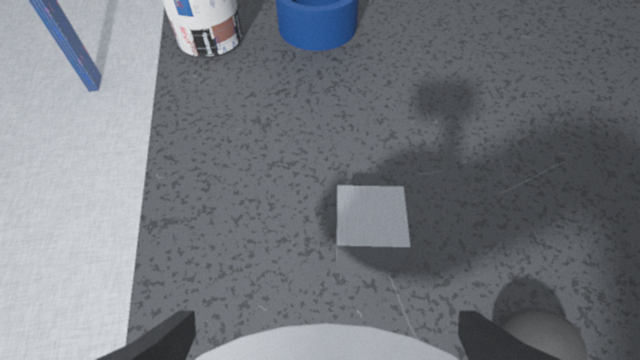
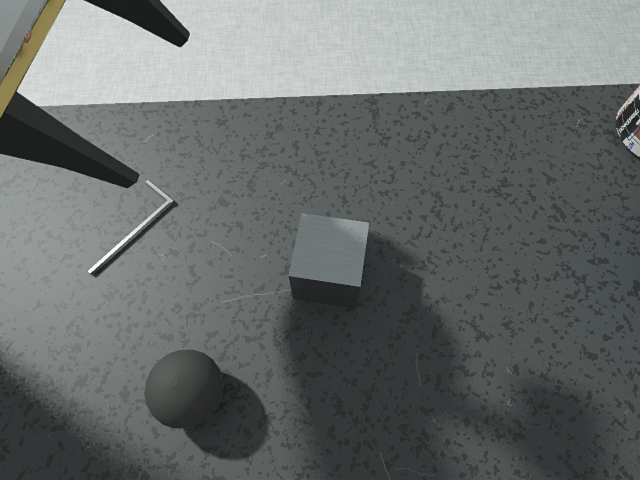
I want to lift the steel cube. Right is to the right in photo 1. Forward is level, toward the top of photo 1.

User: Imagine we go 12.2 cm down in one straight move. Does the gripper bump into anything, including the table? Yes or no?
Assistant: No
